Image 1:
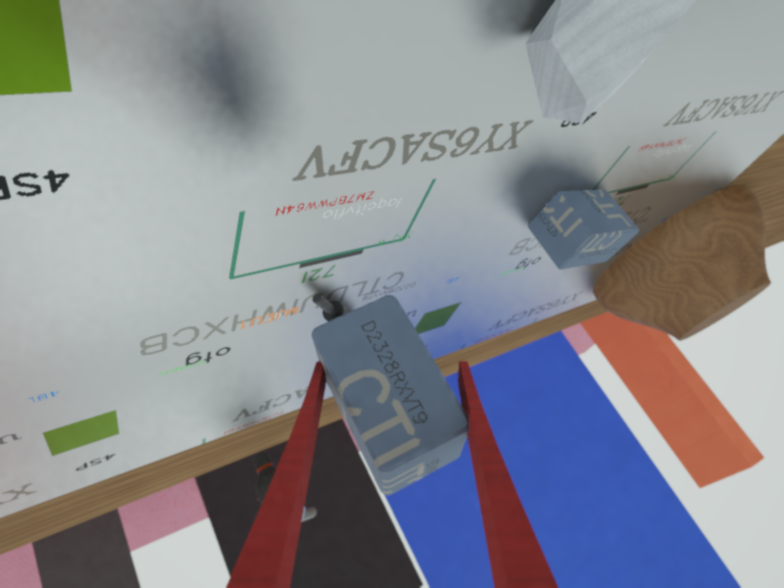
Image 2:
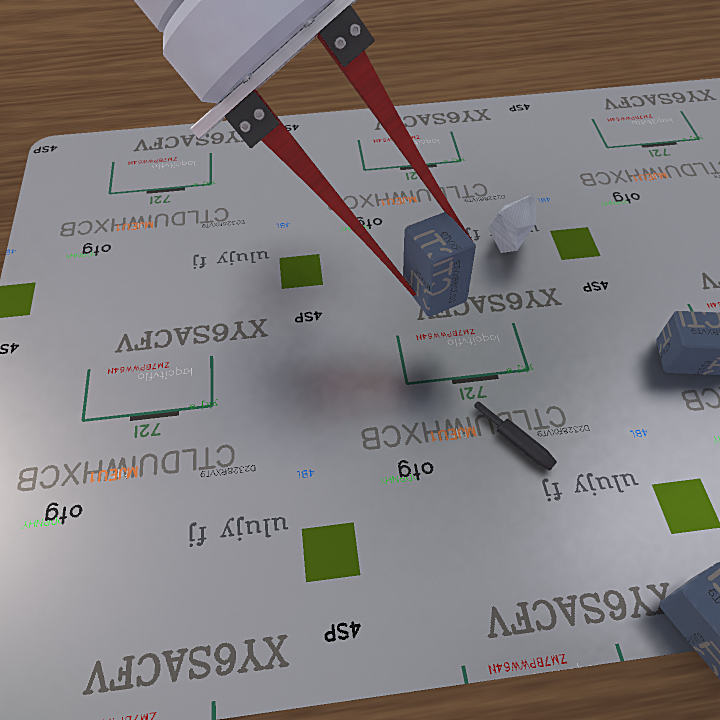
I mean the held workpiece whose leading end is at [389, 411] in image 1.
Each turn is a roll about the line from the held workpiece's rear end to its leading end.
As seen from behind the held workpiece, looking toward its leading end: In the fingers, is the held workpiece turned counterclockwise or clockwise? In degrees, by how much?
Counterclockwise, 28°
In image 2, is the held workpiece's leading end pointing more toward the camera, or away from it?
Toward
